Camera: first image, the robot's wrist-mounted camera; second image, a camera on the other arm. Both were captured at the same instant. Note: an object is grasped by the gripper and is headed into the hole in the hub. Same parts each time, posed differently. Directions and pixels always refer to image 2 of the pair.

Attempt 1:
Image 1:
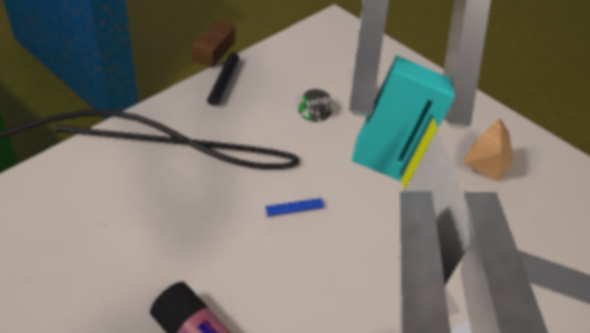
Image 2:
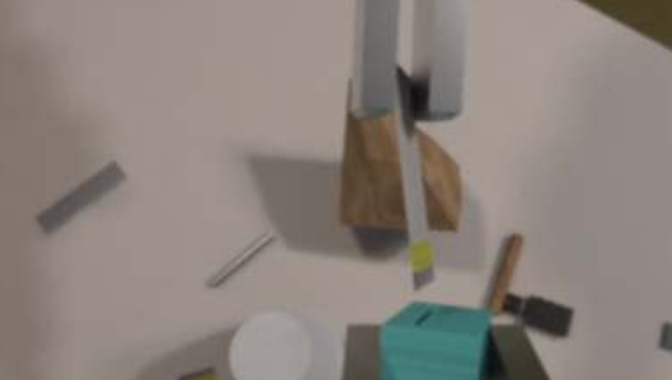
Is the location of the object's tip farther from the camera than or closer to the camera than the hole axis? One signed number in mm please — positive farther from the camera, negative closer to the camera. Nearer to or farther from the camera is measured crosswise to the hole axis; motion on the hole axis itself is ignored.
-0.1

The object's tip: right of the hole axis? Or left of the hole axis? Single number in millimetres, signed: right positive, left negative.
-0.2

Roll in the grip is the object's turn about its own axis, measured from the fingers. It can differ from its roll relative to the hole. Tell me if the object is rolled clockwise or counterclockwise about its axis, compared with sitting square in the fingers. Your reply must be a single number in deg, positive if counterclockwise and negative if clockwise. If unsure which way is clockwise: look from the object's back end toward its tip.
-24

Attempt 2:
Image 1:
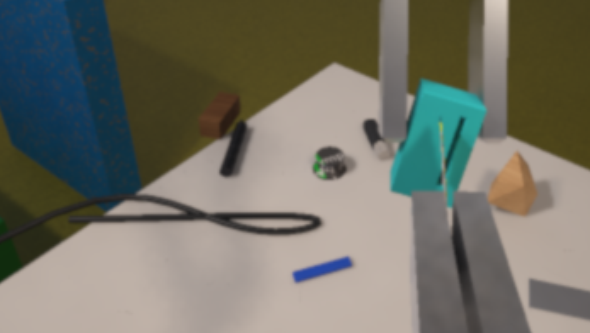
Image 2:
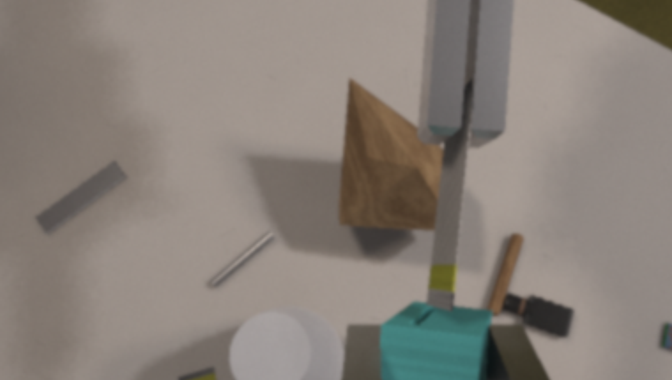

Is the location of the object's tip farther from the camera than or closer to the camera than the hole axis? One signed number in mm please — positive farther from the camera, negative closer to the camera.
-1.7

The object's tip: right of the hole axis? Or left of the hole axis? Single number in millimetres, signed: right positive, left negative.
3.2

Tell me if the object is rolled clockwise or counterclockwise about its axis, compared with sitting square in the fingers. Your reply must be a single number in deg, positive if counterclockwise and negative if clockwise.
6

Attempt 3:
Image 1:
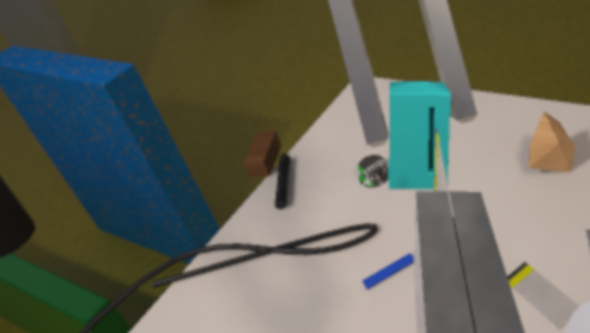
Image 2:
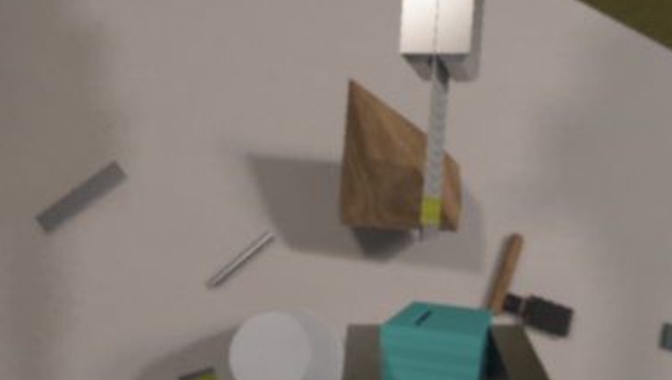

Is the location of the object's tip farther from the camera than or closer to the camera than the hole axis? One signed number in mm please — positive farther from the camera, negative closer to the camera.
0.0

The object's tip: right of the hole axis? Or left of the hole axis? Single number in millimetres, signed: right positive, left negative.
0.0

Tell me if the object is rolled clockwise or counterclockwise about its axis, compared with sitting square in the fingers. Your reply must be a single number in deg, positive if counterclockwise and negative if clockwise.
0

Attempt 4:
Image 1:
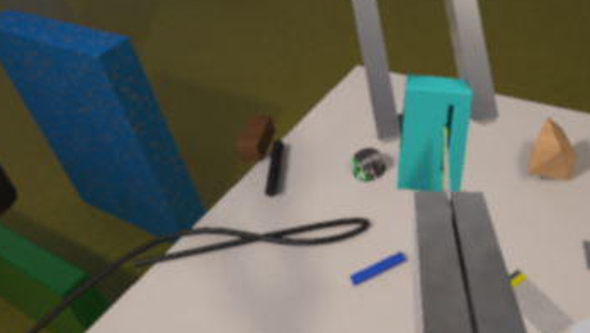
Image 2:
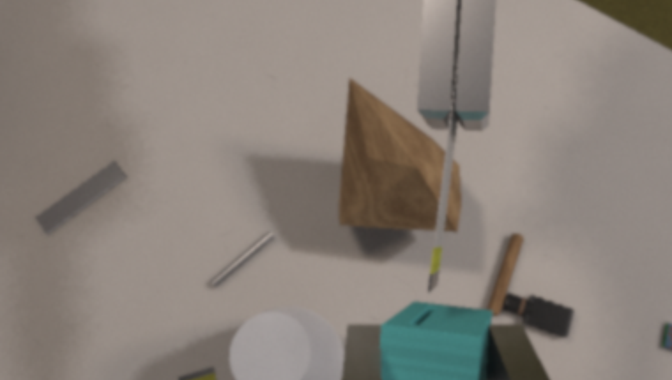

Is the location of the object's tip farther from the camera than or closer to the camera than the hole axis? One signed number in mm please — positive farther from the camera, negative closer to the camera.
2.3

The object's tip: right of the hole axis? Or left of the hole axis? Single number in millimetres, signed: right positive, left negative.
1.7

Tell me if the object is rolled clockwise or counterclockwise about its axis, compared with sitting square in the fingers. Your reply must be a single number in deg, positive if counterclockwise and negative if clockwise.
0

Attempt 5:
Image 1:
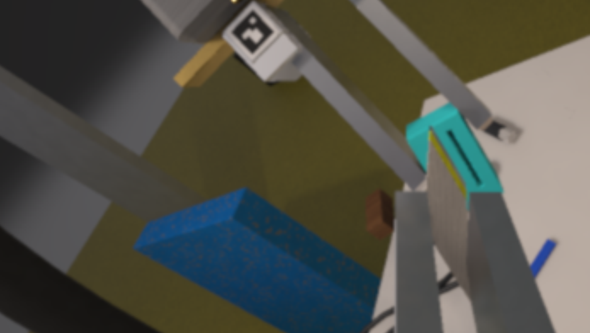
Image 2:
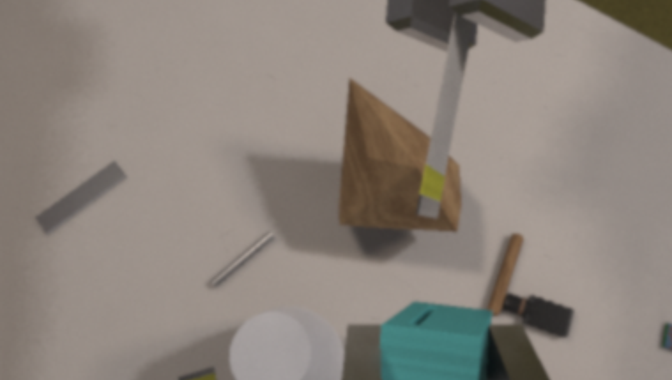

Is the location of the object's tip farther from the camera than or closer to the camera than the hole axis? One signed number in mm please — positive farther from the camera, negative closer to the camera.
-13.9

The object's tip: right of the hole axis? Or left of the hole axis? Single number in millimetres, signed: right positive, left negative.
-0.8

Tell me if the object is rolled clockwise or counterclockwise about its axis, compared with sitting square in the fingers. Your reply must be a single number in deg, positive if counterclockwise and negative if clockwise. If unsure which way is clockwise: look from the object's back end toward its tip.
31

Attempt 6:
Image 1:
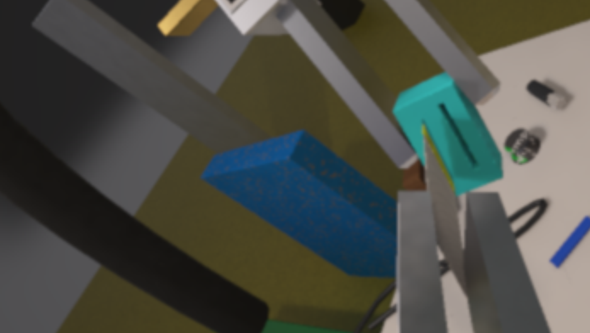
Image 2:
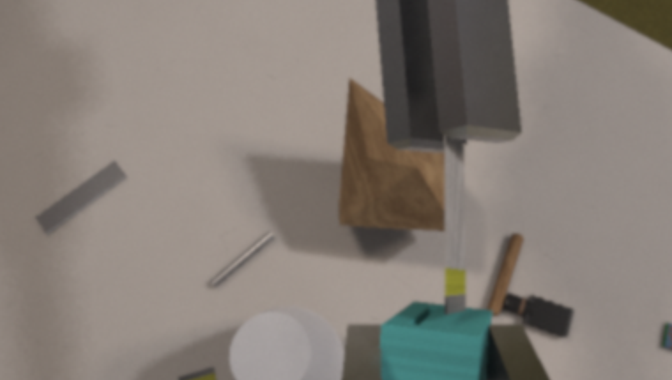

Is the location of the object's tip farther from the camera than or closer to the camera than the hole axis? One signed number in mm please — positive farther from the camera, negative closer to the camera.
-0.8

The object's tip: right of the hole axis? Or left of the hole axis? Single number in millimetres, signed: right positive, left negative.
7.4

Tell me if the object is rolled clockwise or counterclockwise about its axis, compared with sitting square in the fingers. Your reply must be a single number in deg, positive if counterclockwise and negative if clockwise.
26
